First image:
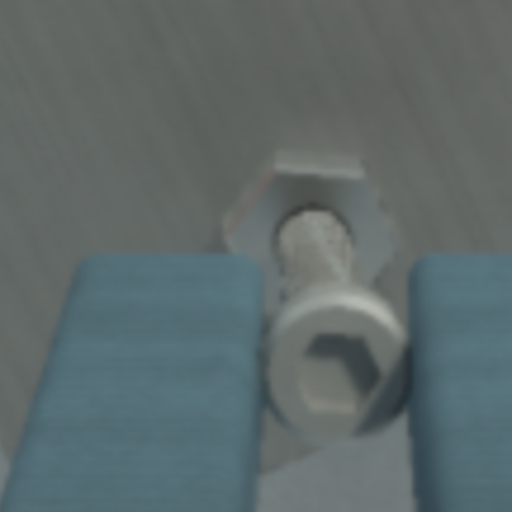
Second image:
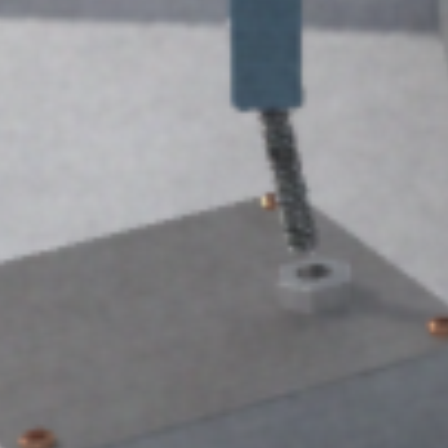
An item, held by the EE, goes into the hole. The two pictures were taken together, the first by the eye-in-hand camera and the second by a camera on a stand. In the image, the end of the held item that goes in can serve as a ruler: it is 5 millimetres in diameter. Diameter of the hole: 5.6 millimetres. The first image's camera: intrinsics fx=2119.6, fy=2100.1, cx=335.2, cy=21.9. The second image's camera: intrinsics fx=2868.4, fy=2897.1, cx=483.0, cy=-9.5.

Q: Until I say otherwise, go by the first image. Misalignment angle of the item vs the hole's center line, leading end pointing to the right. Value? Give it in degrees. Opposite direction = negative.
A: -1

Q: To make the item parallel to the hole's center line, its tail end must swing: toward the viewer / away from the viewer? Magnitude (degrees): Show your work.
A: If it were straight, the item would be seen about 18° from end-on
It's seen about 10° from end-on
Its tail end leans 18 - 10 = 8° toward the viewer, so its leading end points away from the viewer
Answer: 8° away
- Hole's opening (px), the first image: (312, 243)
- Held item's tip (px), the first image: (313, 246)
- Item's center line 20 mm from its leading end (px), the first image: (324, 304)
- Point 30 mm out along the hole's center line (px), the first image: (328, 411)
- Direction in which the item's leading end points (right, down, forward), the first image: [-0.04, -0.06, 1.00]
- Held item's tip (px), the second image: (304, 248)
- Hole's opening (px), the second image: (313, 272)
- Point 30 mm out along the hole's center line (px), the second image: (299, 83)
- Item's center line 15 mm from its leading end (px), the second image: (283, 156)
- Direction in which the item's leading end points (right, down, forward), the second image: [0.19, 0.93, 0.32]
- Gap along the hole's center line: 3.9 mm
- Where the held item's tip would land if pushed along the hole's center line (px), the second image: (306, 272)
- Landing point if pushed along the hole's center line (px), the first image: (311, 228)
